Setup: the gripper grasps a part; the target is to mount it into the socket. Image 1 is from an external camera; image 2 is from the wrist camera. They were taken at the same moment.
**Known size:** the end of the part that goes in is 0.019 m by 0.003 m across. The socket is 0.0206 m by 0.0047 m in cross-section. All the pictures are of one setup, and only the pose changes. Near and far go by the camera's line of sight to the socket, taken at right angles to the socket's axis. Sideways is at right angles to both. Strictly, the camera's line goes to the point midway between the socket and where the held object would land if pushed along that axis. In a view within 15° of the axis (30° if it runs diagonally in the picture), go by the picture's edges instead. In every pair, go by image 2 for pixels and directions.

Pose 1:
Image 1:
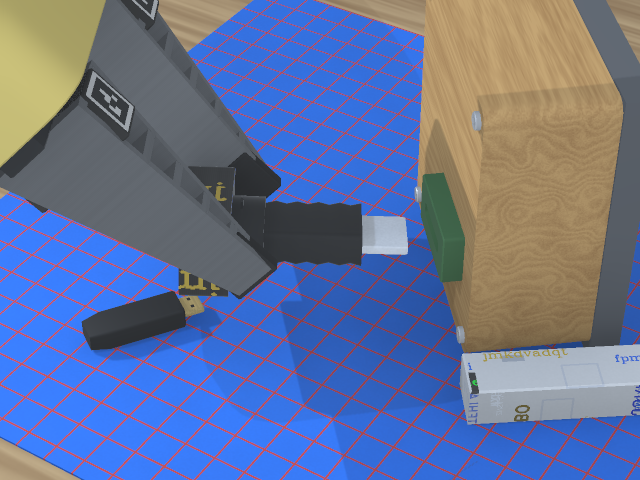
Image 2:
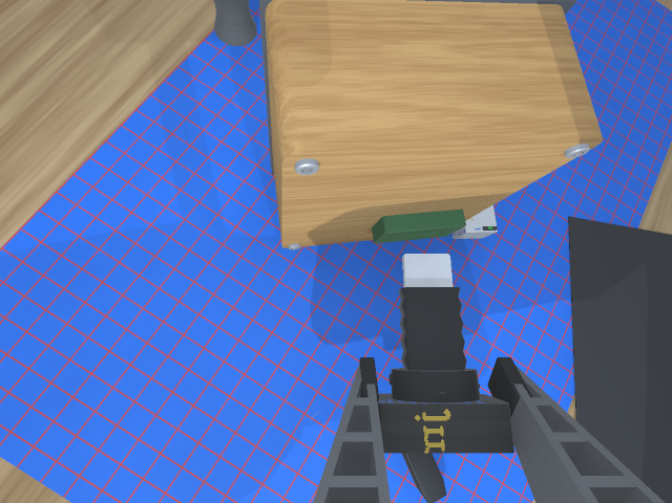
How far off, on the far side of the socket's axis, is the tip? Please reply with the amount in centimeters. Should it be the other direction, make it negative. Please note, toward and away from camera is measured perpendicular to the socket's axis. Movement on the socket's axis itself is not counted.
0.14

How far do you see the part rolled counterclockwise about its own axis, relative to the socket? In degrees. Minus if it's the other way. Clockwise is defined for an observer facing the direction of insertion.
9

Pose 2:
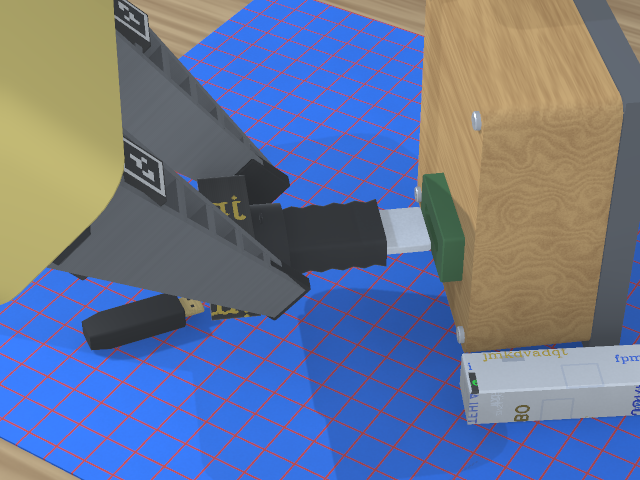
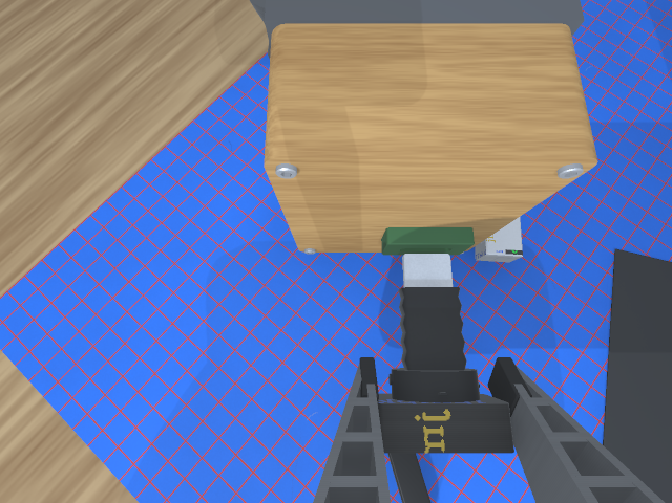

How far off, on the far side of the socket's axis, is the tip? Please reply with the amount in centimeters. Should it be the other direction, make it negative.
0.00

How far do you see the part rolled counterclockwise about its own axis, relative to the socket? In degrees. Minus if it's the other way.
0

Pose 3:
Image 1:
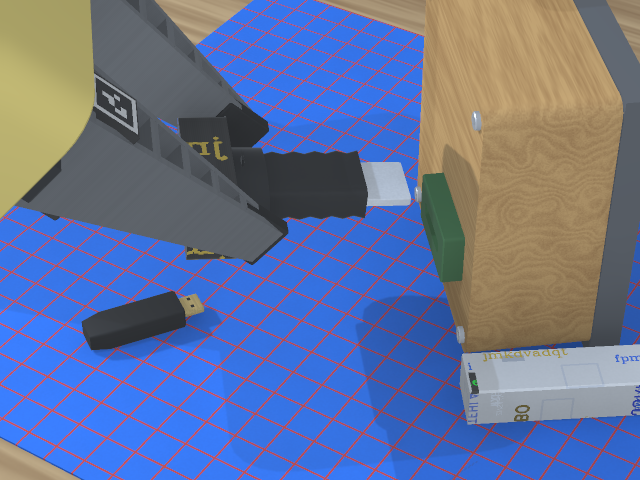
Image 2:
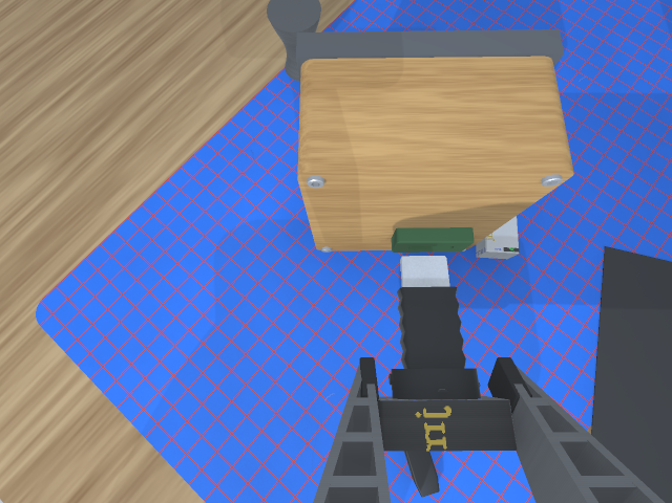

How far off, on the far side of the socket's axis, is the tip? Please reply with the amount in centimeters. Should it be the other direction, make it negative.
-1.43

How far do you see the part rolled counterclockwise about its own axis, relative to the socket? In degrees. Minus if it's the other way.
-1

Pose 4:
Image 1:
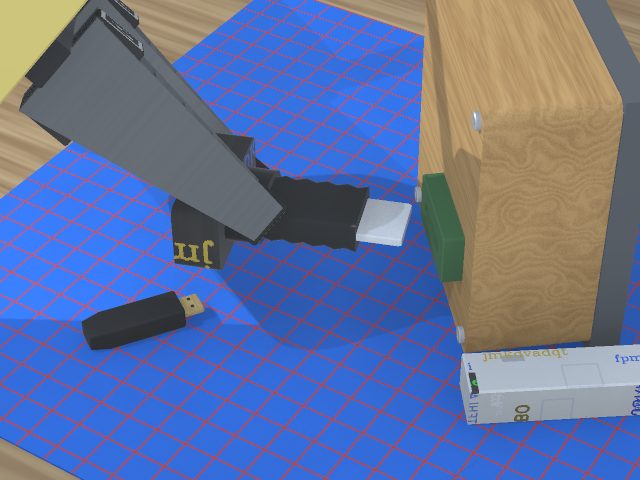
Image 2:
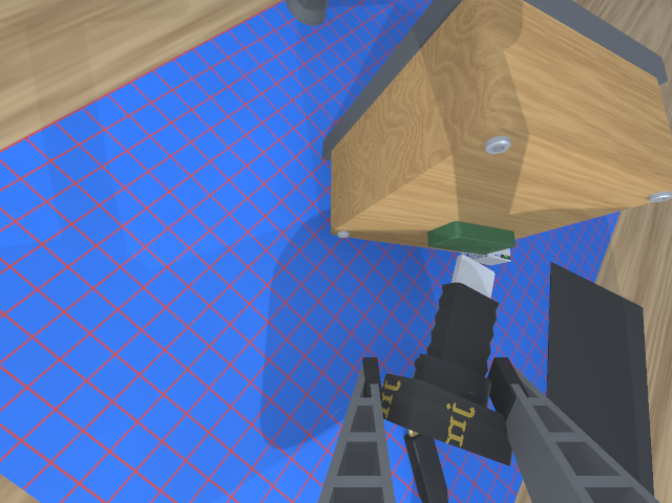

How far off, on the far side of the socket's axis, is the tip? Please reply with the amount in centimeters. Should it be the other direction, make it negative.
-0.13

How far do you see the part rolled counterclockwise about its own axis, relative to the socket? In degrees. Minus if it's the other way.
1

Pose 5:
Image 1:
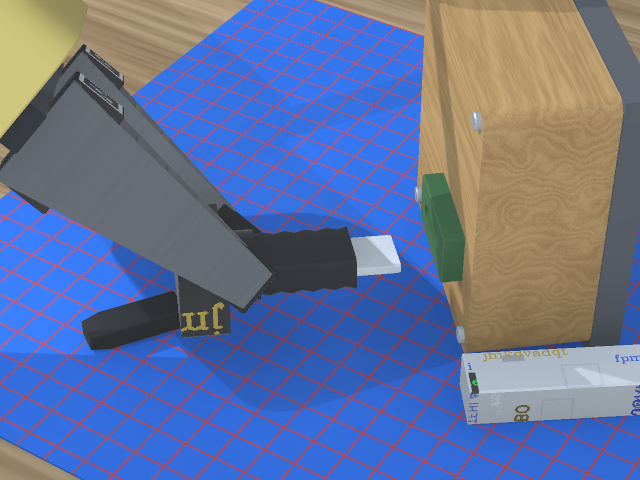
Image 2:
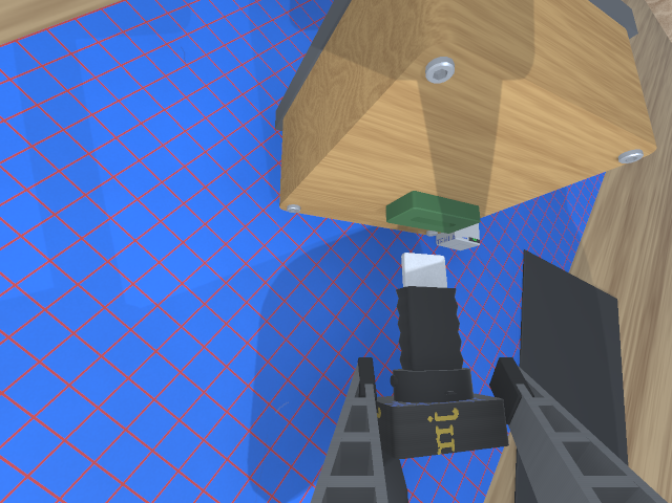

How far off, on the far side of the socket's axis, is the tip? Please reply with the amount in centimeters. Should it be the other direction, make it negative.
0.68

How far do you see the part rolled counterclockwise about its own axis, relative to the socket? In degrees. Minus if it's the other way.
9

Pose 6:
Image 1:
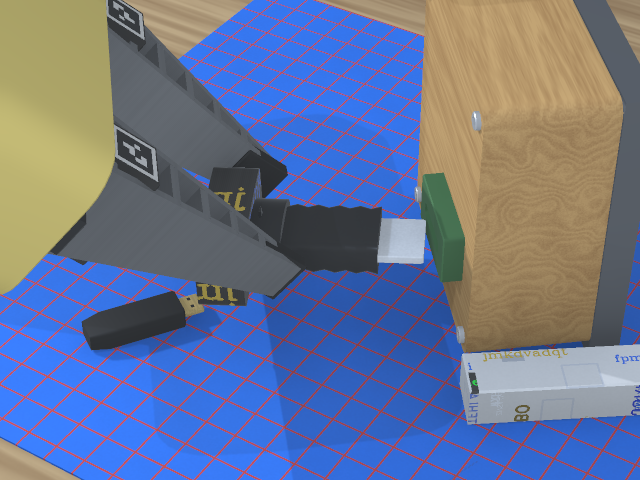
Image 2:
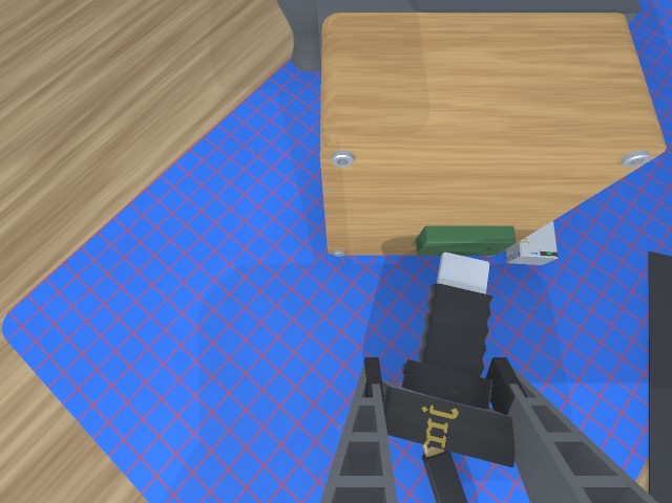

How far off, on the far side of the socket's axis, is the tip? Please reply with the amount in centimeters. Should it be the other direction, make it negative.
0.42

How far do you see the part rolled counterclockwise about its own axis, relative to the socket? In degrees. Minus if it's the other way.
0
